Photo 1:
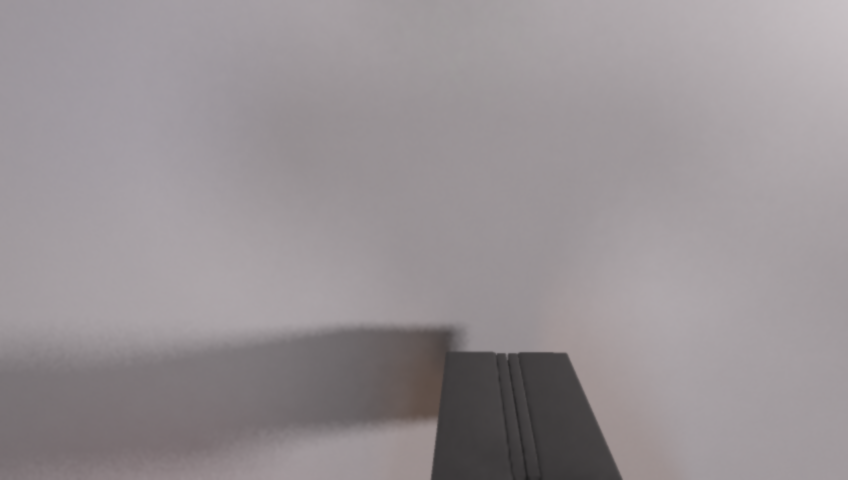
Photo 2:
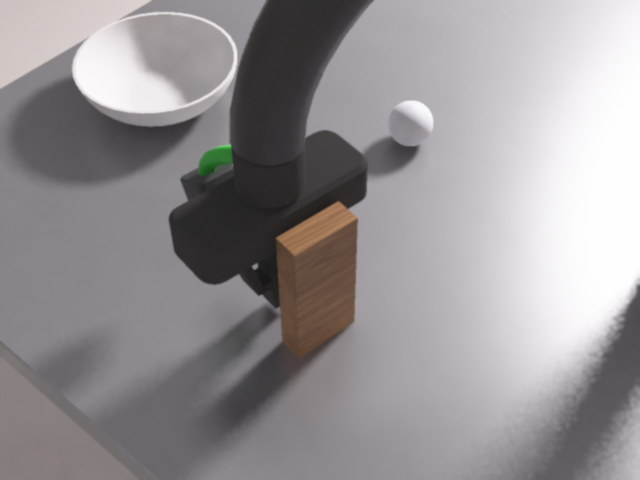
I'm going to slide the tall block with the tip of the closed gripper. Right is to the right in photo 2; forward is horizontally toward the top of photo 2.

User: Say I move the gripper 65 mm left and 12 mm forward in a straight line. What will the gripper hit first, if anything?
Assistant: Nothing
